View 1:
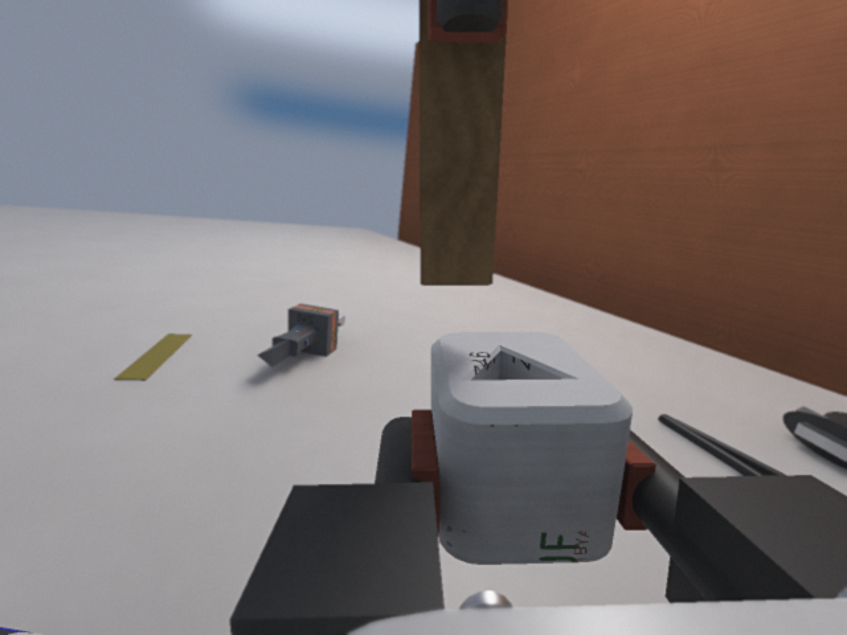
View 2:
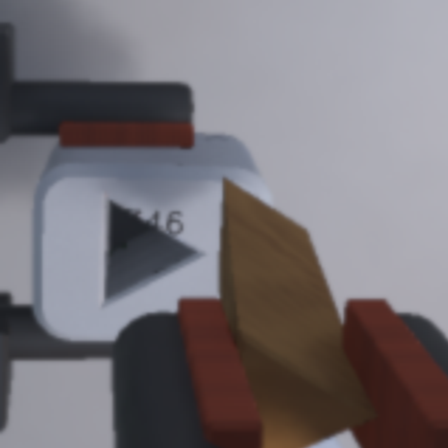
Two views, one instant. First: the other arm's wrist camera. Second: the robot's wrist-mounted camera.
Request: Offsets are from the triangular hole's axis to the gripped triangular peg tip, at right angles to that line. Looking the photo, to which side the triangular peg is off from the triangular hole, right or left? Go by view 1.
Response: Left
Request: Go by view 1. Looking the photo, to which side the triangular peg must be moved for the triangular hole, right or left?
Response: Right
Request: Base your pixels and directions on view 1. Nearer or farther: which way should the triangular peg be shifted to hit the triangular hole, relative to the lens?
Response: Nearer
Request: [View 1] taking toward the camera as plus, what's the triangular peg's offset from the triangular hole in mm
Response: -17.4 mm
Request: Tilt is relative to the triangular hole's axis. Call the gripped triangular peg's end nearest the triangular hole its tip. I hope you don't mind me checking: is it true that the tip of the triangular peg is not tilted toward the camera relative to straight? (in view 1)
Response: Yes
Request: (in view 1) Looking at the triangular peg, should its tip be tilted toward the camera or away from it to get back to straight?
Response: toward
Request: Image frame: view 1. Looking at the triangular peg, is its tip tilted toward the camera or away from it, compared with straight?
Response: away
